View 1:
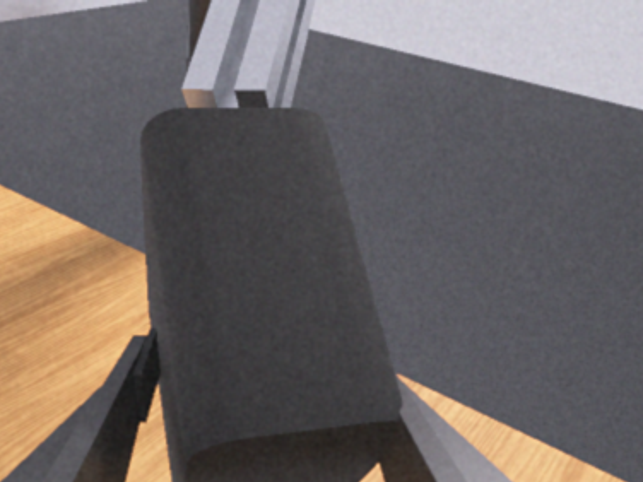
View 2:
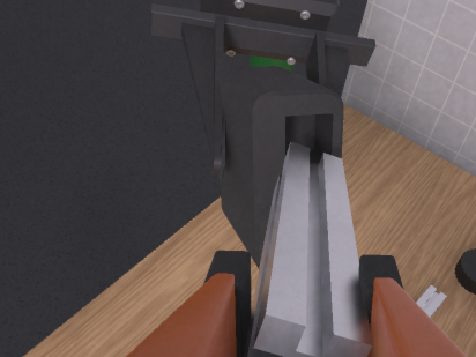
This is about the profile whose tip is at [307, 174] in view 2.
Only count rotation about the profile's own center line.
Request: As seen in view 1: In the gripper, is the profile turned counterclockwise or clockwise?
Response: Counterclockwise

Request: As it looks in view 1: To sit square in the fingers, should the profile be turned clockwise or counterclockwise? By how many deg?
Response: 17° clockwise
